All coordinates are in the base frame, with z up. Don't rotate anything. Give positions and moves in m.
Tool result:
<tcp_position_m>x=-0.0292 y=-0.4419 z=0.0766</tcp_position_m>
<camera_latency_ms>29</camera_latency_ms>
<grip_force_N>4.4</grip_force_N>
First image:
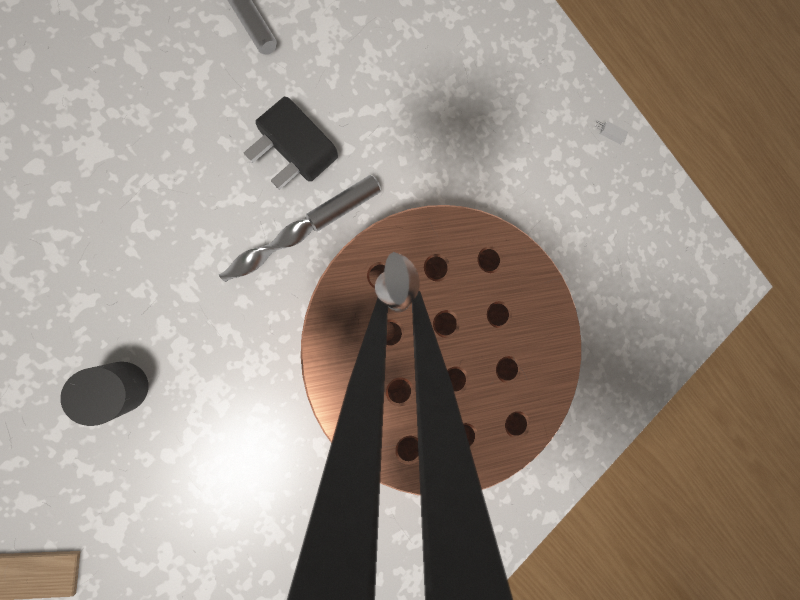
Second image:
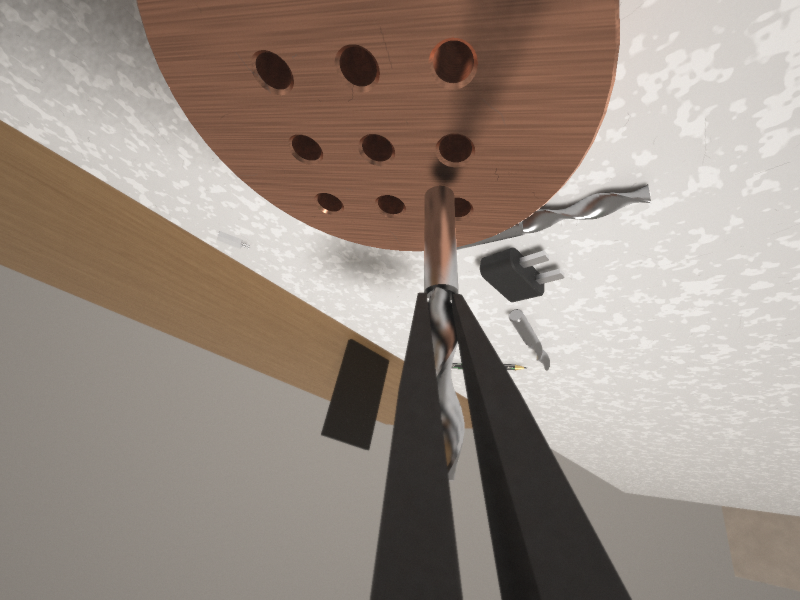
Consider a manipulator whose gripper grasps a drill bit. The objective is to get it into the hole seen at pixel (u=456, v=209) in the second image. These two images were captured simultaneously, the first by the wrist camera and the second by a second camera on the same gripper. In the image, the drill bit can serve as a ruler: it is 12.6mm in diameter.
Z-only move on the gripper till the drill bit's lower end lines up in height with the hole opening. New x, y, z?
x=-0.0292 y=-0.4419 z=0.0706

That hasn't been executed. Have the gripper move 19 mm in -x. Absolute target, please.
x=-0.0482 y=-0.4419 z=0.0766
